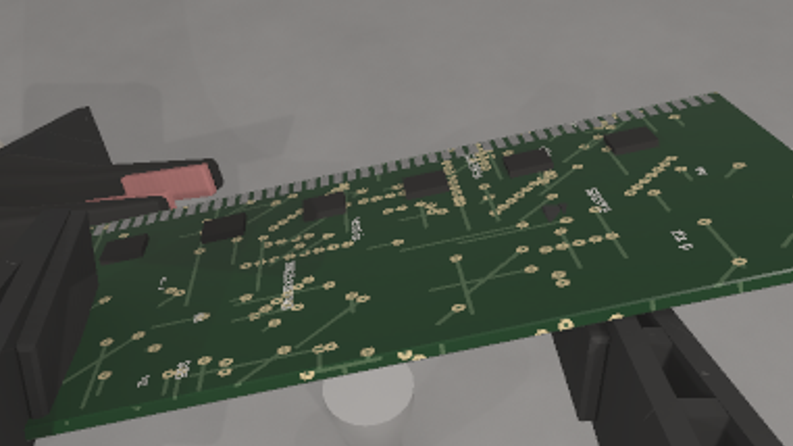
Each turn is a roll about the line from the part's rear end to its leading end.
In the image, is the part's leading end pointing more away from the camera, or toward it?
away
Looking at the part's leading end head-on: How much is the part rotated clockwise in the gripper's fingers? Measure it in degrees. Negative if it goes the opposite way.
12
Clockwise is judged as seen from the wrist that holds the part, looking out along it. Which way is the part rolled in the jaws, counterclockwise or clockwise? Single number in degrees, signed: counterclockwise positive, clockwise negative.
12
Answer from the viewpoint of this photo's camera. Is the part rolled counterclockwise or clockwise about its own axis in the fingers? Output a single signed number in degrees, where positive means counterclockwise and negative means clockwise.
12
